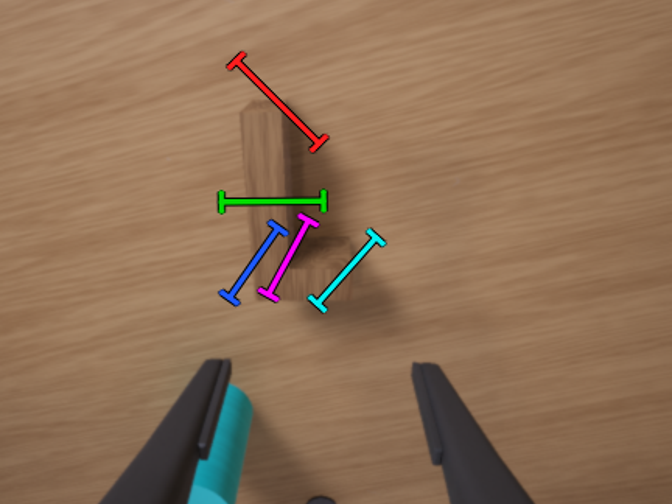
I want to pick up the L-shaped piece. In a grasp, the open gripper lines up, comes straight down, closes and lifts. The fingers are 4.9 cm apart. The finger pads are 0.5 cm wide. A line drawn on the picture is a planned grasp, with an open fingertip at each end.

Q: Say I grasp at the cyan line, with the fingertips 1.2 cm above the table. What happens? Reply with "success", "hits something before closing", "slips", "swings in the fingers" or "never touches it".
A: slips
